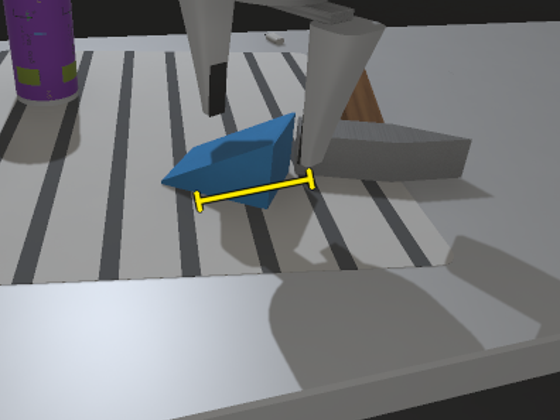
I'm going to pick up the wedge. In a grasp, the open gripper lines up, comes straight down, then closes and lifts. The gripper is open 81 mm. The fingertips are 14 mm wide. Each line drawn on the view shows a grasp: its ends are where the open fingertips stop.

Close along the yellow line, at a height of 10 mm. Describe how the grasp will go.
It slips out as the fingers close.
